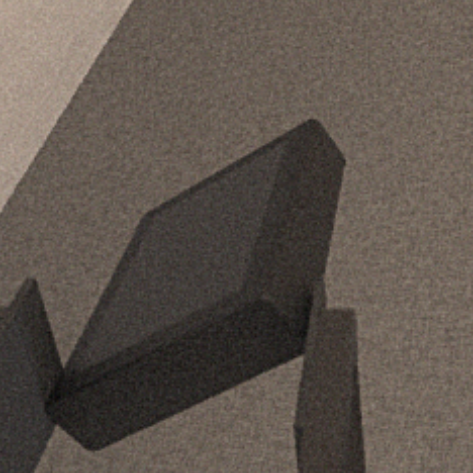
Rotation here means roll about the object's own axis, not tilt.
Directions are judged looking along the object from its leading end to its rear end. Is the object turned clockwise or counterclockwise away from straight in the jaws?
clockwise

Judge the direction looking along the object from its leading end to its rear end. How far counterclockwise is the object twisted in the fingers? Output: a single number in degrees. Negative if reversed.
-32

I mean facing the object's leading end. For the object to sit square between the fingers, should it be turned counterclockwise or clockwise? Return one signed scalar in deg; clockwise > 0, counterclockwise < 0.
-32
